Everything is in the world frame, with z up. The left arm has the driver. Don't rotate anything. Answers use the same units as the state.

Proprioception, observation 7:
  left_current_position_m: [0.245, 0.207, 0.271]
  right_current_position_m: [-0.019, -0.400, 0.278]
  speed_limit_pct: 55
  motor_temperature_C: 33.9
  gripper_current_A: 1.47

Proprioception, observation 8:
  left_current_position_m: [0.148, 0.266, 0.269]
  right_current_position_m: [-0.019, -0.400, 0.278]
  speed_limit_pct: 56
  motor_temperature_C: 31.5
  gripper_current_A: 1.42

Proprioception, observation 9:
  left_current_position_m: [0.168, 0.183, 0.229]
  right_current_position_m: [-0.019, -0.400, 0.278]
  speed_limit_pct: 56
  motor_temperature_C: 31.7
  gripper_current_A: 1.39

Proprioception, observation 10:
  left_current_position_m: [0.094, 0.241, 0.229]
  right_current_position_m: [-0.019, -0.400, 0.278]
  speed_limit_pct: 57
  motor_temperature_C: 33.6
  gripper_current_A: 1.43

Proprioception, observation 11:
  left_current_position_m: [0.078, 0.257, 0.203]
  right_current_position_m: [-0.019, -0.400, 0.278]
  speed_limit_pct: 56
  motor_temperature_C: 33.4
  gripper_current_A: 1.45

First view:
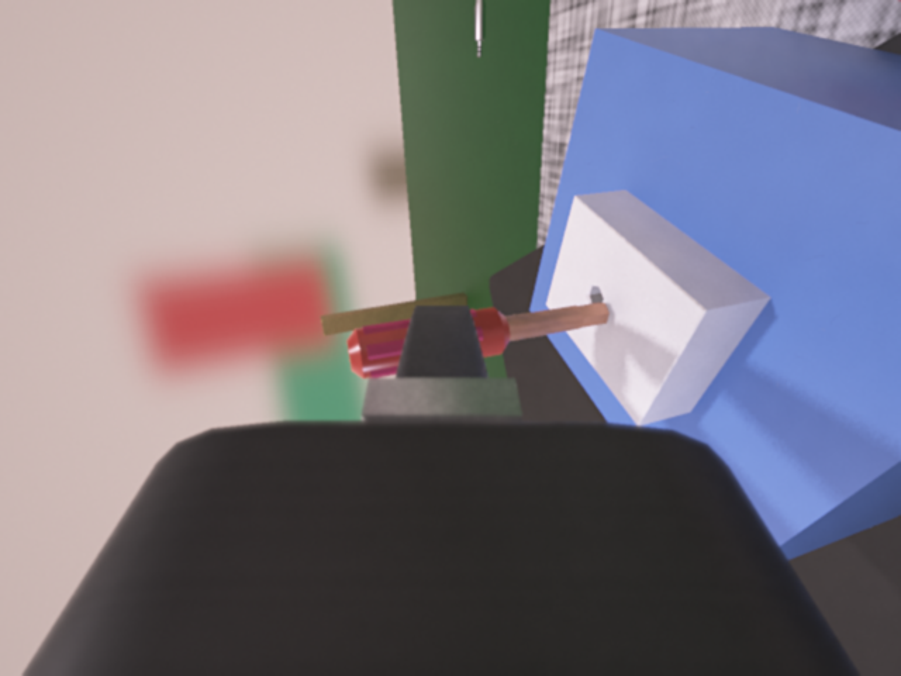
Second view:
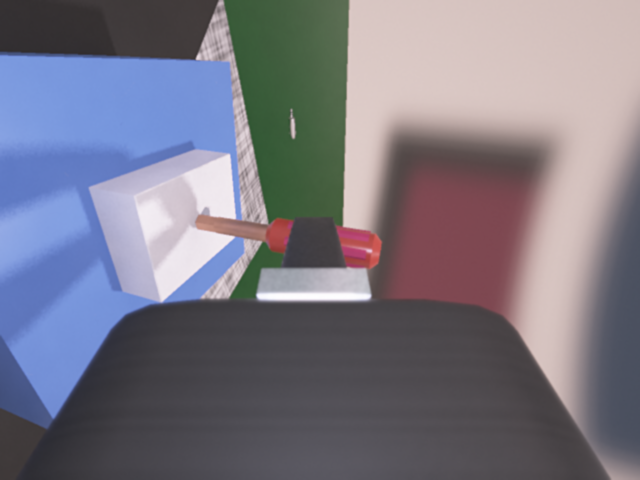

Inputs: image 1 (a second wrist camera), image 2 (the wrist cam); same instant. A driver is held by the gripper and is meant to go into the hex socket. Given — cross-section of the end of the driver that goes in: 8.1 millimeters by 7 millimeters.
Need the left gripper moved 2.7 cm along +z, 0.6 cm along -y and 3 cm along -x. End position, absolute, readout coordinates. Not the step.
[0.048, 0.251, 0.230]

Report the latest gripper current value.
1.45 A

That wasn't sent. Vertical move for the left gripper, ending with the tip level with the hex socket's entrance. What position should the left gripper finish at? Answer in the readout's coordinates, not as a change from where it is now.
[0.078, 0.257, 0.202]
